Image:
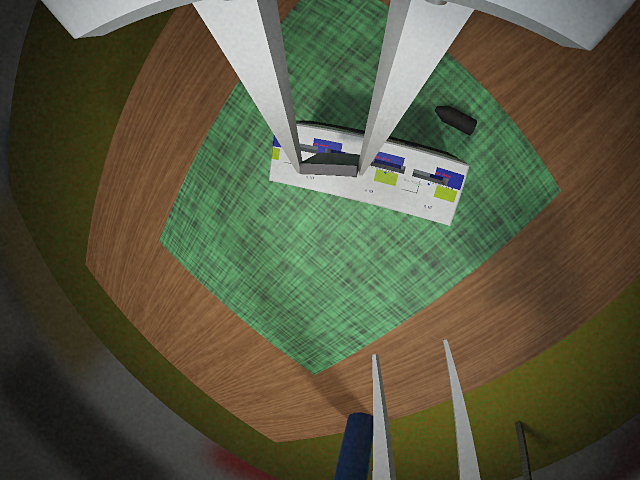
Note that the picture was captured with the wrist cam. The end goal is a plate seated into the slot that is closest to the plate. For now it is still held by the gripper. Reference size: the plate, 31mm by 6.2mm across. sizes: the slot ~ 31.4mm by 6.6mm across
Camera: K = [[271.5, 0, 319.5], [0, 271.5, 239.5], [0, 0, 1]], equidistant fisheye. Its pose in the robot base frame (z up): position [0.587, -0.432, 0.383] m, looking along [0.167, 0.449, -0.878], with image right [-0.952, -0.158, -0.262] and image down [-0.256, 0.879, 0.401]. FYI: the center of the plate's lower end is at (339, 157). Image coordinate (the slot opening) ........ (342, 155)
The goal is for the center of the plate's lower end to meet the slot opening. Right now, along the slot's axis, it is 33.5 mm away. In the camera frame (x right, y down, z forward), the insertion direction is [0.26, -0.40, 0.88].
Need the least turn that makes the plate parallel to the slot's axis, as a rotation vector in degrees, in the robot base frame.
[-1, 5, 0]
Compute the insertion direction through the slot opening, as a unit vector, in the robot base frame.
[0.00, 0.00, -1.00]
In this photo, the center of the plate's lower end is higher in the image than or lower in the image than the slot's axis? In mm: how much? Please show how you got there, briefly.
Tip at (339, 157), slot at (342, 155)
Gap along the axis ≈ 33.5 mm
Pushed straight in, it lands at (347, 152)
Its miss has a component of 2.8 px toward the top of the picture
Scale that way ≈ 1.15 px/mm
Offset = 2.8 / 1.15 = 2.4 mm
Answer: higher, 2.4 mm
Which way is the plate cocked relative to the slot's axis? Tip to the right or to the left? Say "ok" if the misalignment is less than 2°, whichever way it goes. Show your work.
Tip at (339, 157)
50 mm back along its center line: (329, 167)
If it were straight, that would be at (322, 167)
The difference has a component of 7.0 px to the right
At about 1.75 px/mm, that's 7.0 / 1.75 = 4.0 mm
Its back end leans asin(4.0 / 50) = 5° that way, so its tip points to the left
Answer: left
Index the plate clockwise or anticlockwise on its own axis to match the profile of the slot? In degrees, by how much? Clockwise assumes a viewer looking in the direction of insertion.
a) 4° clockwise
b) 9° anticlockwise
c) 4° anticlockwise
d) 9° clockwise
d
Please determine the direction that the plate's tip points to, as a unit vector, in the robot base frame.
[0.08, 0.02, -1.00]
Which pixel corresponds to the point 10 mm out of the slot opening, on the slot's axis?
(340, 156)
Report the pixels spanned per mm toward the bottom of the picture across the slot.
1.1
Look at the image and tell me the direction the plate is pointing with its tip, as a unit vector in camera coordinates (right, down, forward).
[0.18, -0.40, 0.90]
